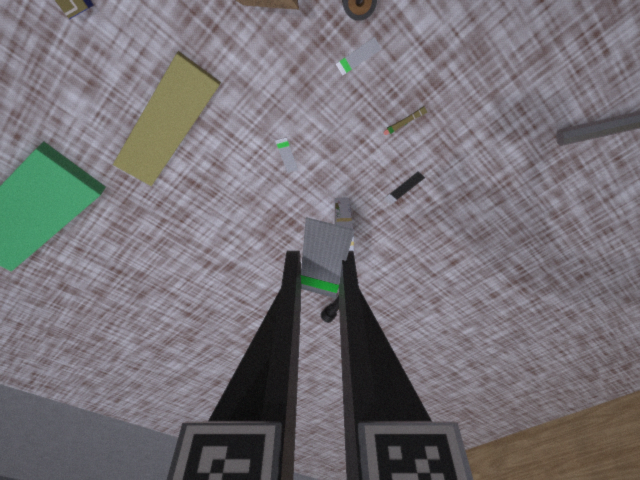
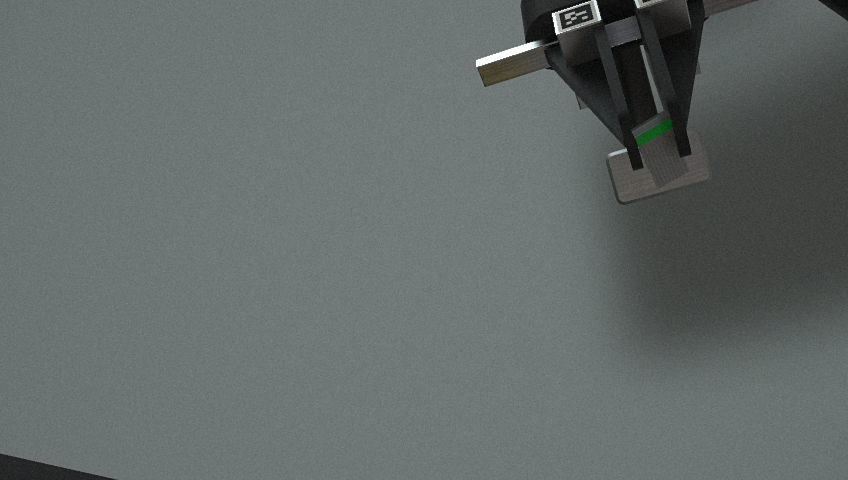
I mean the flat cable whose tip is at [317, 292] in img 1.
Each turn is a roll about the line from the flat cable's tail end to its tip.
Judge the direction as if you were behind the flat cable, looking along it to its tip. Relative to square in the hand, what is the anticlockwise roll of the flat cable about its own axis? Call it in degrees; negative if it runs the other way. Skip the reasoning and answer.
-14

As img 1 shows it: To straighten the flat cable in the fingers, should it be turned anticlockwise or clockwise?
Anticlockwise

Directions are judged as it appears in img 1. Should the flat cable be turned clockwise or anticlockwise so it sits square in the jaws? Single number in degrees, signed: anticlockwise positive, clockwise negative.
+14
